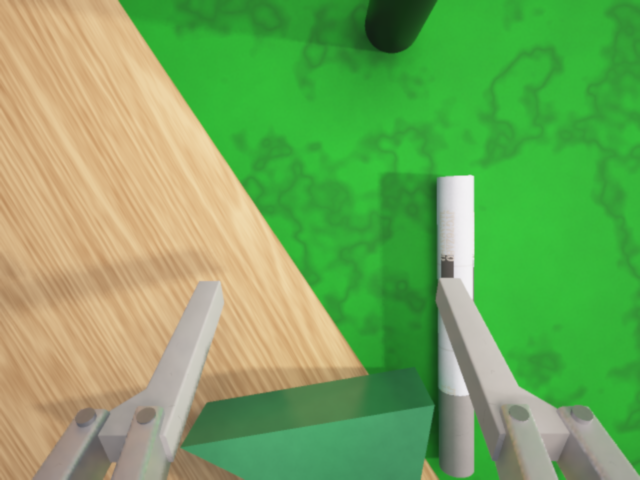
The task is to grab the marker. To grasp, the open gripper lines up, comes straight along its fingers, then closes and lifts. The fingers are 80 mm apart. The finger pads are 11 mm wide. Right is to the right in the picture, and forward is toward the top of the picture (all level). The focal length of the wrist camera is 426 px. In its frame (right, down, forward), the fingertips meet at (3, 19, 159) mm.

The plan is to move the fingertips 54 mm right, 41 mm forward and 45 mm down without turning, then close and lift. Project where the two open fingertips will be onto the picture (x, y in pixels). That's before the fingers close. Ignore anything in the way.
(360, 186) and (533, 183)

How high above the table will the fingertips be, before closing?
4 mm

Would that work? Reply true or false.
true

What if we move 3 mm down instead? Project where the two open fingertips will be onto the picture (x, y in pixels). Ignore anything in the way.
(224, 290) and (435, 288)

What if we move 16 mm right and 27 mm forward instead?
(263, 220) and (483, 217)

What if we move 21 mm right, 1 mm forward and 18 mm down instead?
(283, 281) and (476, 279)

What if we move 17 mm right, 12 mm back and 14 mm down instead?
(272, 313) and (470, 311)
